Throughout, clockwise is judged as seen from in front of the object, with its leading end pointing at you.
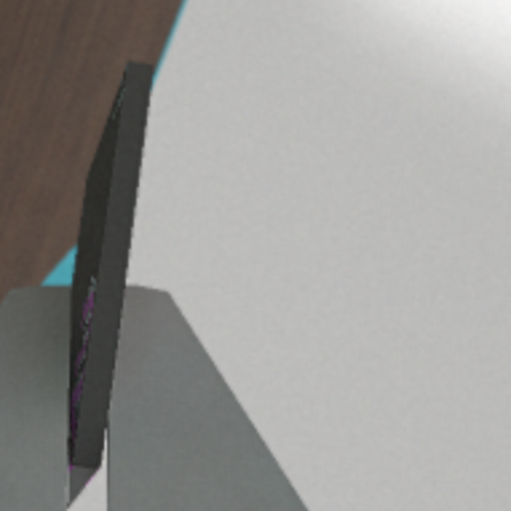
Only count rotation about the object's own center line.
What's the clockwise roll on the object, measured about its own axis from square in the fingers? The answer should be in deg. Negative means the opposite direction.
-8

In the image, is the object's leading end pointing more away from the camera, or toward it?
Away
